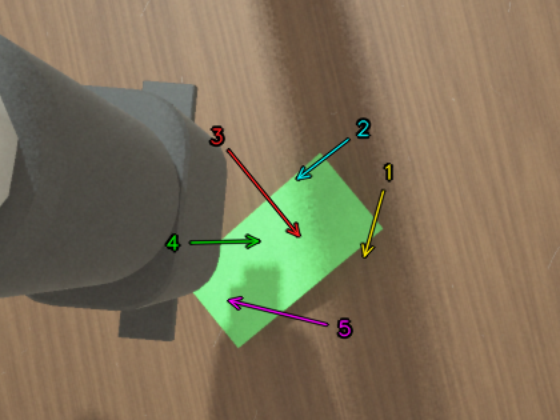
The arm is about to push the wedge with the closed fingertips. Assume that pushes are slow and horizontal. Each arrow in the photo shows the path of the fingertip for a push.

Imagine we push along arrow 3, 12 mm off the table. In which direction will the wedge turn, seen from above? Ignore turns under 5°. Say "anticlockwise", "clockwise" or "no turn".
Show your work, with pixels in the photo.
The push goes from (228, 150) to (298, 235).
In the photo, it goes mostly down.
The center of mass is at (298, 237).
The push's line passes through the center of mass.
Pushing down, through the center of mass, slides it with almost no turn.
Answer: no turn
